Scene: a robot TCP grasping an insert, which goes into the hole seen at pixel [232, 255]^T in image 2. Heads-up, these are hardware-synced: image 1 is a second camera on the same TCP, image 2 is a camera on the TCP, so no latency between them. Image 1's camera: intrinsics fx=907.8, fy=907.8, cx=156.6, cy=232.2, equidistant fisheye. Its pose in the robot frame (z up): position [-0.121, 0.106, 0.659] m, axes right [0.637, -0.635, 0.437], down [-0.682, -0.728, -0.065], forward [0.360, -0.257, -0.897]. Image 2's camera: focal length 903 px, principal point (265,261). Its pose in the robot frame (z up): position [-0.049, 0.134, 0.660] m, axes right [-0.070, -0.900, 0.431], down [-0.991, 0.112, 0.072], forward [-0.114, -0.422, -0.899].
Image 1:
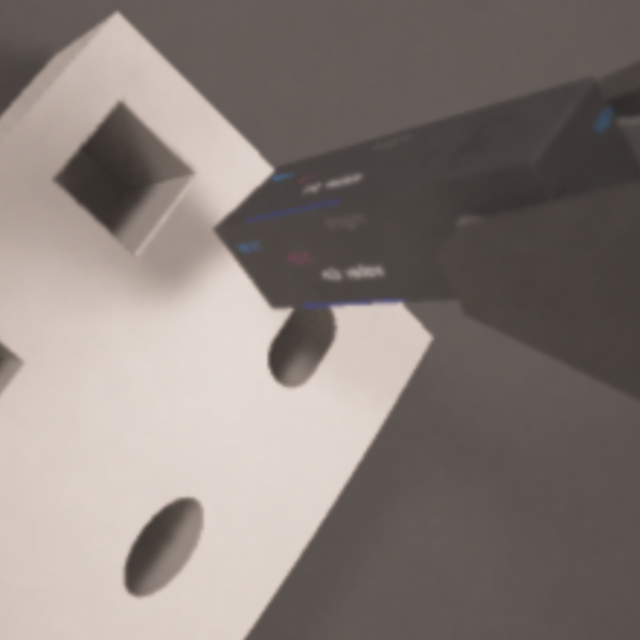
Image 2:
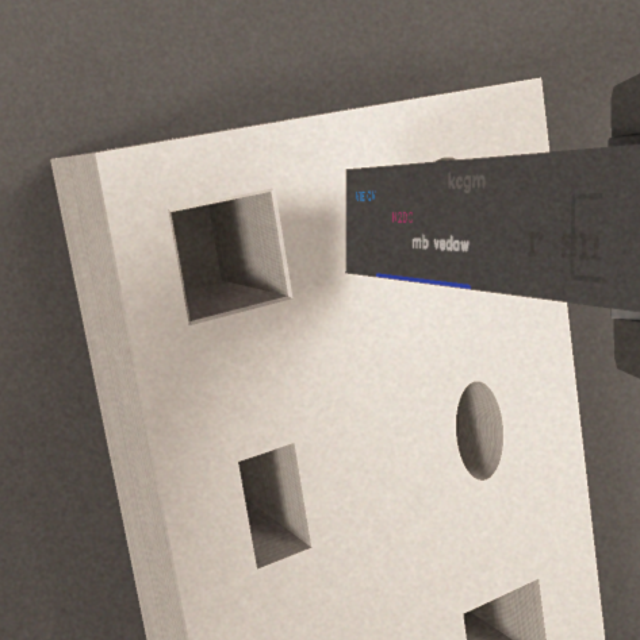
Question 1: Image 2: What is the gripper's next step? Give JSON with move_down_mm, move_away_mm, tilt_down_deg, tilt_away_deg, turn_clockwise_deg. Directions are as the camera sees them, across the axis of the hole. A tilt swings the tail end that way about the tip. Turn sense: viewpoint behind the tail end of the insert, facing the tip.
{"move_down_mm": 8.0, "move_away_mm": -18.0, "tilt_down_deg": 1, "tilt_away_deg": 2, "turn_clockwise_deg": -11}
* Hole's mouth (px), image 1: (128,176)
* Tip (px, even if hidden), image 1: (273,237)
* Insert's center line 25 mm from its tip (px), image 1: (377,219)
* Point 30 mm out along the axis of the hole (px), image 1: (221,149)
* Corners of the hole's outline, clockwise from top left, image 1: (122,99), (197,173), (135,253), (55,179)
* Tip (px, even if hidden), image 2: (388,220)
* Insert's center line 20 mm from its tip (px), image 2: (468,222)
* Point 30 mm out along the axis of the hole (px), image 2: (323,270)
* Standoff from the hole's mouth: 16.8 mm
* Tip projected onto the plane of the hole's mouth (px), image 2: (333,217)
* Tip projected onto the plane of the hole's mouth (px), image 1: (219,243)
